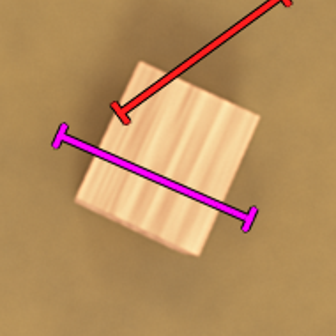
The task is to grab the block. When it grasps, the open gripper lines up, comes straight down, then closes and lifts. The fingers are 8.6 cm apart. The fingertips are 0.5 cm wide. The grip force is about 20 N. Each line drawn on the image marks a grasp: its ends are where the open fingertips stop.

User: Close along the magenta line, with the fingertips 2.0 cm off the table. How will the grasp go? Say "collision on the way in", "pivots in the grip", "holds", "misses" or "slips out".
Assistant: holds
